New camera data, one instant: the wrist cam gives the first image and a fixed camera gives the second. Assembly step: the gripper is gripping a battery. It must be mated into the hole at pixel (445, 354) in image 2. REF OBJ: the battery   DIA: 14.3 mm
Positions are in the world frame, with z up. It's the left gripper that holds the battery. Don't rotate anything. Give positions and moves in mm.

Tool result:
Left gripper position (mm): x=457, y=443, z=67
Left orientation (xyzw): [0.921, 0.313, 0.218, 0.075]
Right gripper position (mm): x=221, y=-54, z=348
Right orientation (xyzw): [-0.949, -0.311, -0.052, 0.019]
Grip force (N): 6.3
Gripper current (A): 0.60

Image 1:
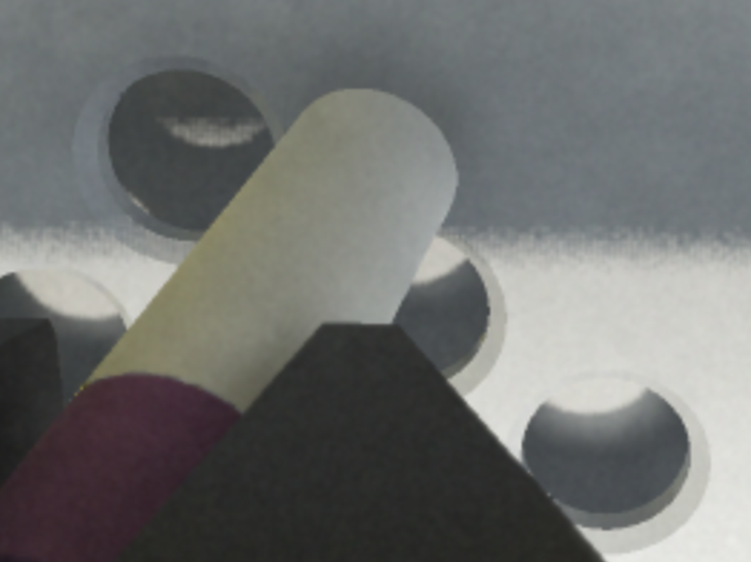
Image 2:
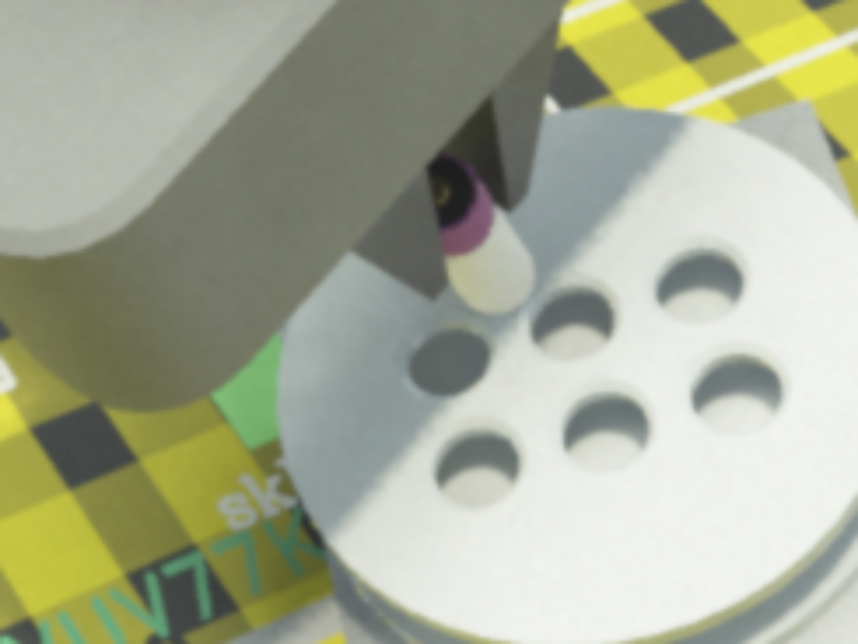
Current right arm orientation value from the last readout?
[-0.949, -0.311, -0.052, 0.019]
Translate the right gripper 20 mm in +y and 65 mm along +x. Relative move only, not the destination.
x=65, y=20, z=0
